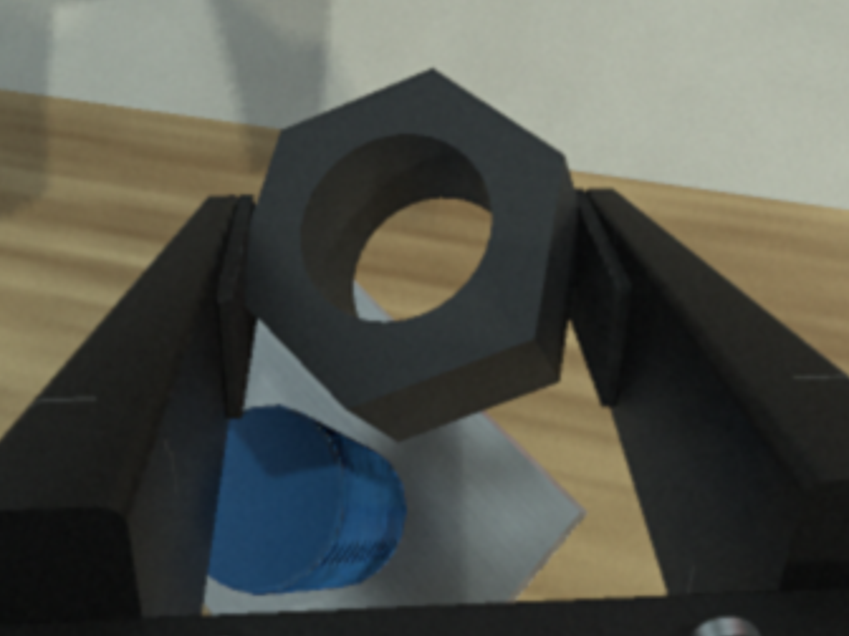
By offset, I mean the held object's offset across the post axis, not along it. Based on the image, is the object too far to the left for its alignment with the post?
No
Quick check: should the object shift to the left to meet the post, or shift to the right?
It should shift to the left.
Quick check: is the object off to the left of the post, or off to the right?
It's off to the right.
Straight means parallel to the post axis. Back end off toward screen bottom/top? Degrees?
Toward screen top, 3.4°
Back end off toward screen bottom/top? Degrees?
Toward screen top, 3.4°
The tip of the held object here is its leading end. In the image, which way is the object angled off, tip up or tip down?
Tip down
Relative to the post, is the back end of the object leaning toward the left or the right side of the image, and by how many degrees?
Toward the left side, 6.0 degrees
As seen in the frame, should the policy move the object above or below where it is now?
Below
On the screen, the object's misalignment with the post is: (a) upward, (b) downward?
(a) upward
